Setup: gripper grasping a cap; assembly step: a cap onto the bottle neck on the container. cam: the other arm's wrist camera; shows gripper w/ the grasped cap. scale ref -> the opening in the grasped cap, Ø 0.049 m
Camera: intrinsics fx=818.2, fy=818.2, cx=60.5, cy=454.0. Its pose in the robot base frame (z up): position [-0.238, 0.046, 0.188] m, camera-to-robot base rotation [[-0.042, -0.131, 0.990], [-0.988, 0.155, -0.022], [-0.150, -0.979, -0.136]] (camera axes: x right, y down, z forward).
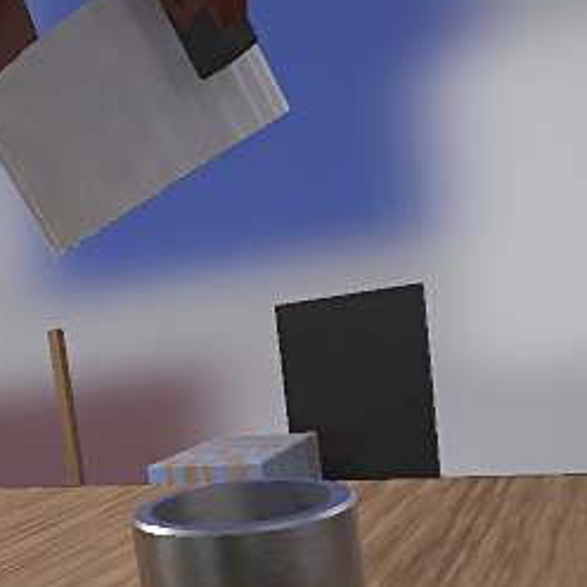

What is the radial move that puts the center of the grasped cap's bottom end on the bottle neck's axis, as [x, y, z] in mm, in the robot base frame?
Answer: [3.9, -7.5, 0.0]
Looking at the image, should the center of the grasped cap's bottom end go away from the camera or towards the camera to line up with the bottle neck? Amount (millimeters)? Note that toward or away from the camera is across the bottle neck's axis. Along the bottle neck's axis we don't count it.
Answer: Unclear from this view: probably between 3.0 mm towards and 7.0 mm away. I'd look again from closer, or from another side.
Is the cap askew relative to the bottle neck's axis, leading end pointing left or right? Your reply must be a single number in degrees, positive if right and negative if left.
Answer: 22
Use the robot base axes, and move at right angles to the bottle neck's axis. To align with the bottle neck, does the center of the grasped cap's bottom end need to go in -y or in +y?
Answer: -y
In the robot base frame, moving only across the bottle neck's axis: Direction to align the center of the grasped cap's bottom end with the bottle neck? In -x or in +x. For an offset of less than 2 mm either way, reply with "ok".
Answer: +x
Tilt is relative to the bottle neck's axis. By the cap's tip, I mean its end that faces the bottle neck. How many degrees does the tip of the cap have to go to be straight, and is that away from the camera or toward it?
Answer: 9°, toward the camera
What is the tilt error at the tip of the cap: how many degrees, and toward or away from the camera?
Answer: 9° away from the camera
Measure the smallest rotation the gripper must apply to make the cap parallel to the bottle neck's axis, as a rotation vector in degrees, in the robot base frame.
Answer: [23, 4, 0]
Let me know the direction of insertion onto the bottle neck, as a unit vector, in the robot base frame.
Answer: [0.00, 0.00, -1.00]
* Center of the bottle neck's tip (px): (239, 501)
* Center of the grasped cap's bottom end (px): (168, 187)
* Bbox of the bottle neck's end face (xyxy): [135, 477, 350, 530]
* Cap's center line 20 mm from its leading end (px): (118, 96)
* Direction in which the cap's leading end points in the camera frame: [0.52, 0.83, 0.20]
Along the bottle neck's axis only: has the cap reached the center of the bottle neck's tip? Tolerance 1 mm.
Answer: No
